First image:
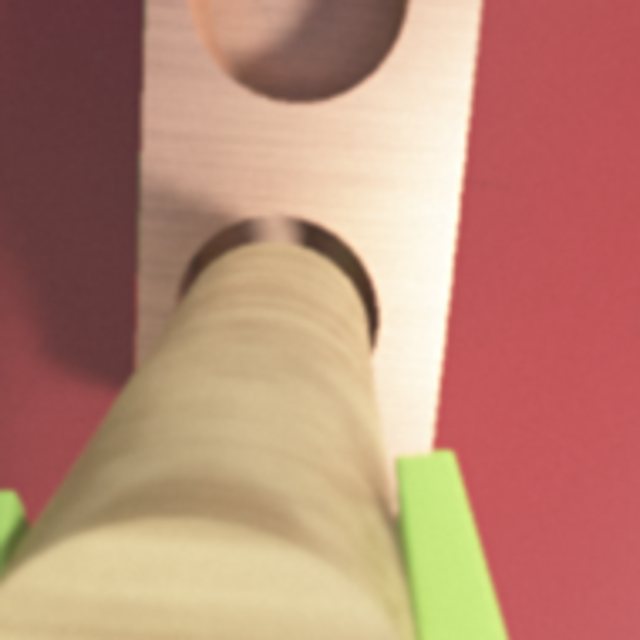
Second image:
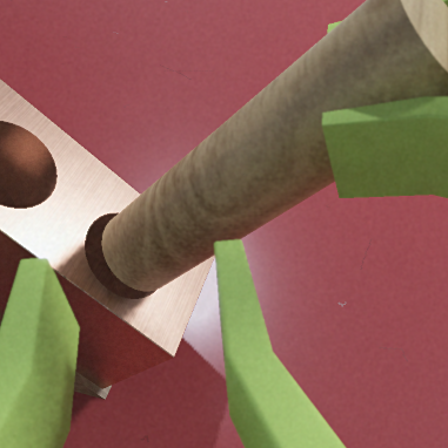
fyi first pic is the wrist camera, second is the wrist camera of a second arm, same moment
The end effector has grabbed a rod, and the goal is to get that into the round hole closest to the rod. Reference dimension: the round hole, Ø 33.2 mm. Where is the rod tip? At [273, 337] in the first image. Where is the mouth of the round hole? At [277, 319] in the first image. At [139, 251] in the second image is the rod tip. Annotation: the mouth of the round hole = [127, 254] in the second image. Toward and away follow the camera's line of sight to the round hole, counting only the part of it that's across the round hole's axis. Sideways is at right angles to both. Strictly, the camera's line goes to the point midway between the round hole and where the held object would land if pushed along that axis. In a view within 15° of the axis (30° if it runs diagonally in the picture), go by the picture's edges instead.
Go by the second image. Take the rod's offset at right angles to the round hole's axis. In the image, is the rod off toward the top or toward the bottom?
Bottom
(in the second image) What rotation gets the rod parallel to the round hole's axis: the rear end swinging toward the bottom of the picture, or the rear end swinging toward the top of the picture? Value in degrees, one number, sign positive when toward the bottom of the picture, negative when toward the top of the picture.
0
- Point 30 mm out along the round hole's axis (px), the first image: [267, 362]
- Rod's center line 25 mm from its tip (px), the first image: [264, 376]
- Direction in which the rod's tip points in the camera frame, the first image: [-0.01, -0.30, 0.95]
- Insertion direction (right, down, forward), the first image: [-0.01, -0.30, 0.95]
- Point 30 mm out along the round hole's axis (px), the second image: [175, 218]
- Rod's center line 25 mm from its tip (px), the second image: [181, 221]
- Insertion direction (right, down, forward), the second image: [-0.60, 0.40, 0.69]
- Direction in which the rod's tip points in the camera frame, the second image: [-0.60, 0.40, 0.69]
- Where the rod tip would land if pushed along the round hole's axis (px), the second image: [130, 258]
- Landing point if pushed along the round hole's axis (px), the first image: [275, 329]
